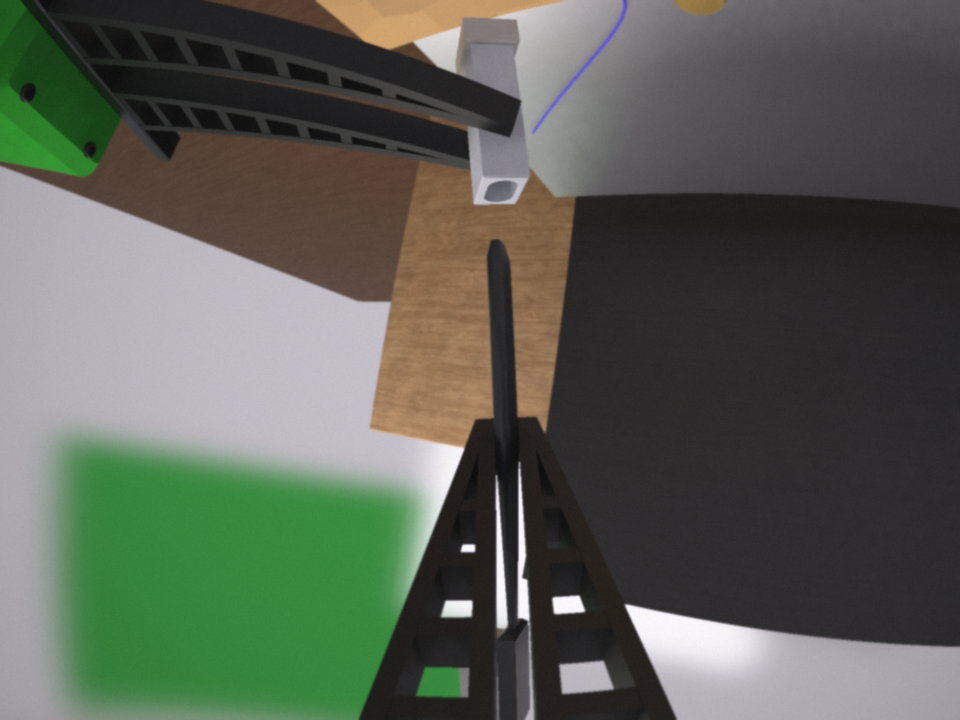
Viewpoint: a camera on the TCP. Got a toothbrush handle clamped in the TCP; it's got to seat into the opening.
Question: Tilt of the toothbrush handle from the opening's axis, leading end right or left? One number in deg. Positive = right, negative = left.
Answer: 2

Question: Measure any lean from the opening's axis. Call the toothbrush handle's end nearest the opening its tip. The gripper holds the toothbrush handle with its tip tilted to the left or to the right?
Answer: The tip is tilted to the right.

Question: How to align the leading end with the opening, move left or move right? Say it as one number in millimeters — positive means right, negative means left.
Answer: 2

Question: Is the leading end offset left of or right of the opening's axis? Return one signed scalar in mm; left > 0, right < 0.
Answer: 2

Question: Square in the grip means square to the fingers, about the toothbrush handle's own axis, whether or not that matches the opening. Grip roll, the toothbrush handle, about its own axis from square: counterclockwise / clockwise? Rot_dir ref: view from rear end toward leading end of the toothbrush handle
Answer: counterclockwise

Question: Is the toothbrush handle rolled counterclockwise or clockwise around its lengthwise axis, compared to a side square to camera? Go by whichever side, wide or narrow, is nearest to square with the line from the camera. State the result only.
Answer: counterclockwise

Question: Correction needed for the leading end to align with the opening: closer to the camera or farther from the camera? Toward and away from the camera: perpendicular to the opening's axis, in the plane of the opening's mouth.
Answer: farther

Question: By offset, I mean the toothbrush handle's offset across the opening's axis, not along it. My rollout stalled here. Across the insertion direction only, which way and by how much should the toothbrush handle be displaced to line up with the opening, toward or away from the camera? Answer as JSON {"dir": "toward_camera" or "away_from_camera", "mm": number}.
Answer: {"dir": "away_from_camera", "mm": 2}

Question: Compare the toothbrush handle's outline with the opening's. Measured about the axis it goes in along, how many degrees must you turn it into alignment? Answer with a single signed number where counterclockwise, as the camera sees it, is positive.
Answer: -27 degrees
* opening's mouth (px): (500, 191)
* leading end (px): (497, 242)
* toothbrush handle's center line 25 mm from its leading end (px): (503, 361)
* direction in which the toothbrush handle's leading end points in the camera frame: [-0.04, -1.00, 0.09]
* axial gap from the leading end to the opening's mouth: 13 mm
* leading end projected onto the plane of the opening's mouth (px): (492, 188)
